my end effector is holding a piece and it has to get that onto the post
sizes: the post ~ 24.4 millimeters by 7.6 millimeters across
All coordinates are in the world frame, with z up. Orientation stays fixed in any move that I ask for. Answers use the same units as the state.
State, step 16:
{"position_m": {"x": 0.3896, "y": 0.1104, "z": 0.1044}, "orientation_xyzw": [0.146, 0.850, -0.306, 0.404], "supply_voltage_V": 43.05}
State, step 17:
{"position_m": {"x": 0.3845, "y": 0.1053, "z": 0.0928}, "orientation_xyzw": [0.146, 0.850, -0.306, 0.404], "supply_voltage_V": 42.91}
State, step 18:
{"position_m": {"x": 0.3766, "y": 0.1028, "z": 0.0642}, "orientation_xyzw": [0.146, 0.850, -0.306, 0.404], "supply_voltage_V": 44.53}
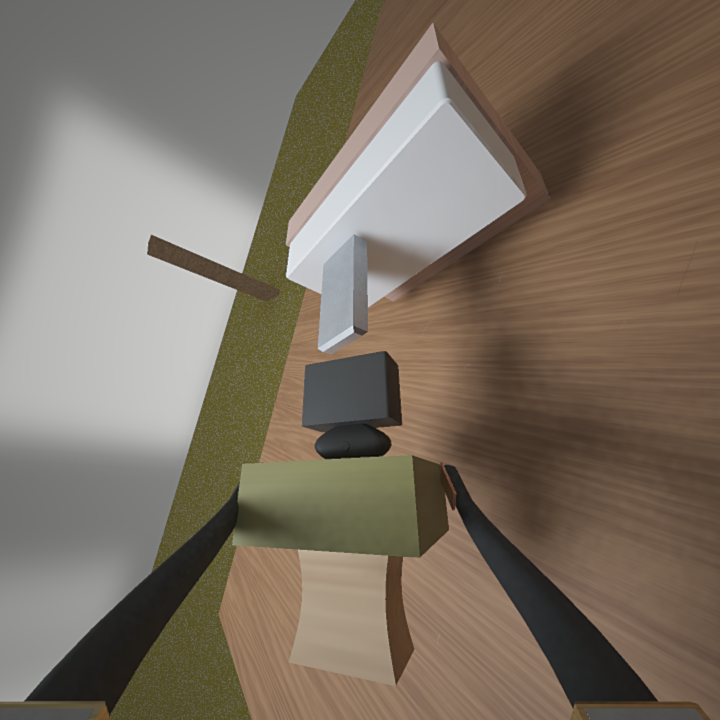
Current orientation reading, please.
[0.146, 0.850, -0.306, 0.404]
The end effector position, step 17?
{"x": 0.3845, "y": 0.1053, "z": 0.0928}
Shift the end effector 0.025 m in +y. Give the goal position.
{"x": 0.3766, "y": 0.1278, "z": 0.0642}
